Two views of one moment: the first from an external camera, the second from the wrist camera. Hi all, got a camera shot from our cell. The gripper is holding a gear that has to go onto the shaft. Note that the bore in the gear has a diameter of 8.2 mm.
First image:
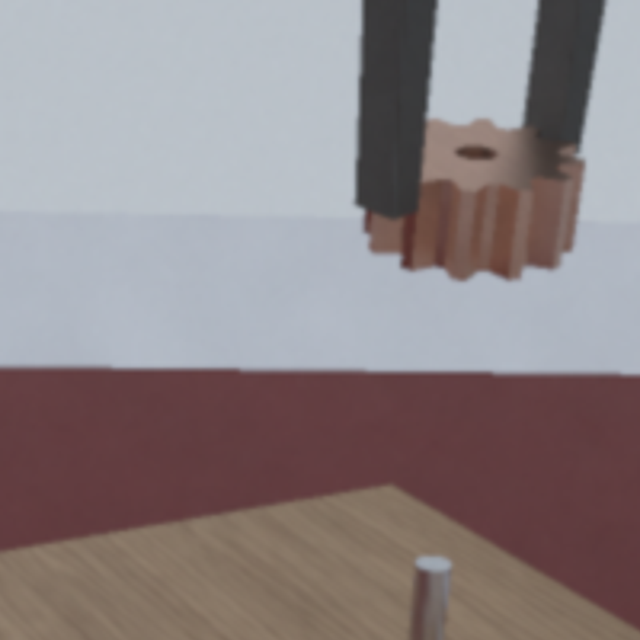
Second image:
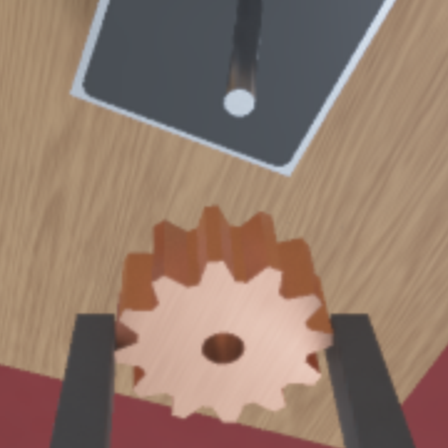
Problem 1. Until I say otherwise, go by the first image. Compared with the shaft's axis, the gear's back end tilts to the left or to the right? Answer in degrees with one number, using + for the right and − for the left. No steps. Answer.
1

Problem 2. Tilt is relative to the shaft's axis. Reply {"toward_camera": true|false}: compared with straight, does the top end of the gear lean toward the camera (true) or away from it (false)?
{"toward_camera": true}

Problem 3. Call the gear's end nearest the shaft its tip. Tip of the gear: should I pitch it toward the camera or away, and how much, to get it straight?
Toward, 9°
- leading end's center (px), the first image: x=467, y=239
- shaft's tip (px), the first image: x=433, y=563
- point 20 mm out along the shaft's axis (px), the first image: x=442, y=474
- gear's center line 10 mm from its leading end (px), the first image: x=472, y=190
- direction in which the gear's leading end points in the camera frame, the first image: [-0.01, 0.83, 0.56]
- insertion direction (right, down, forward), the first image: [-0.03, 0.90, 0.43]
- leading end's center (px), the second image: x=218, y=289
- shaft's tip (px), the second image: x=239, y=102
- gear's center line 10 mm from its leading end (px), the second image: x=221, y=322
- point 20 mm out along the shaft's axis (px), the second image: x=234, y=148
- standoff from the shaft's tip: 69 mm
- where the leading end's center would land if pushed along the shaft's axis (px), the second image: x=238, y=102
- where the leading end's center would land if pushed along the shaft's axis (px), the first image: x=433, y=563

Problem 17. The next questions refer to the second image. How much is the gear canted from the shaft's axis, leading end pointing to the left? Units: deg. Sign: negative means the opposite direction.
7

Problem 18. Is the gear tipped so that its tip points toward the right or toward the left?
Its tip points toward the left.

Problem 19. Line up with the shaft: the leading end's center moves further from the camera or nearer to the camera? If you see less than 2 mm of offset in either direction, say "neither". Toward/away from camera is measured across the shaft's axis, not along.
neither
